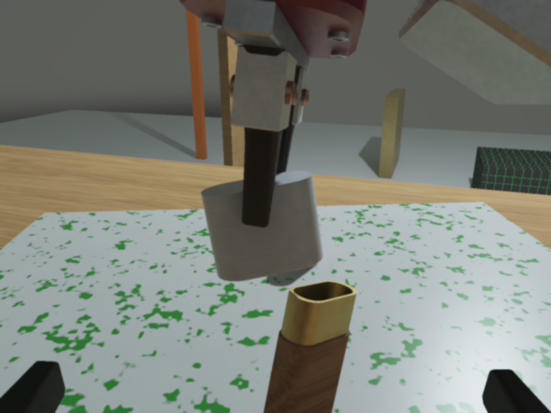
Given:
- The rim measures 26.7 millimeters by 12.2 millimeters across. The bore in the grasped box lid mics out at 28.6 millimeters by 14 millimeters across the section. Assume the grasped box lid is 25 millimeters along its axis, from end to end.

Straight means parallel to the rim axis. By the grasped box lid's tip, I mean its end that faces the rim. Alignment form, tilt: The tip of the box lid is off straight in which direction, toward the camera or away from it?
The tip is off straight by 6° away from the camera.
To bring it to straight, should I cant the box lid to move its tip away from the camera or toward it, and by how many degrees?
Tip toward the camera, 6°
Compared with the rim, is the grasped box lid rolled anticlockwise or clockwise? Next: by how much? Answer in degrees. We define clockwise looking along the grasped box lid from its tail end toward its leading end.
35 deg clockwise
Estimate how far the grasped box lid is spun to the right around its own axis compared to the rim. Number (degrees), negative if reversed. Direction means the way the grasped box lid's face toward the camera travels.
-35
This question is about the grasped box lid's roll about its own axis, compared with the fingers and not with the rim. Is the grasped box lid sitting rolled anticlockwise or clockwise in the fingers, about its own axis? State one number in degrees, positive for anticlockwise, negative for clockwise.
17
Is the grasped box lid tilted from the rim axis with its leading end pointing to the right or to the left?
right
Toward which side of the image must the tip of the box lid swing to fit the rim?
Left
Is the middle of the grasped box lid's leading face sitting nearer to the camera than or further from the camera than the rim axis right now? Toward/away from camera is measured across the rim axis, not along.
nearer
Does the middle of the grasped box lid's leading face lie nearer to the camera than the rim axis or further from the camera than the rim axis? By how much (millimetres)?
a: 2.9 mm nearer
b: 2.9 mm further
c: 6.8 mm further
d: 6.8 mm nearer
d
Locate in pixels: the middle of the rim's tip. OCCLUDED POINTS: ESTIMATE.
(324, 290)
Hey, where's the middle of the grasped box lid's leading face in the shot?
(270, 264)
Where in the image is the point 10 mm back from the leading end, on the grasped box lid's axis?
(265, 232)
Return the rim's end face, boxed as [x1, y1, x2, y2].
[289, 280, 356, 302]
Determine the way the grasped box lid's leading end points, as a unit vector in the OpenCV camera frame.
[0.15, 0.96, 0.24]
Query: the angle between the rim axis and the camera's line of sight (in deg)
70
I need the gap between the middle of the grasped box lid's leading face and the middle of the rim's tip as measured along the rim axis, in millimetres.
7.2
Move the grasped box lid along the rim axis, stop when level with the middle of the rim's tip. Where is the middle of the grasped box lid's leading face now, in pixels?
(266, 286)
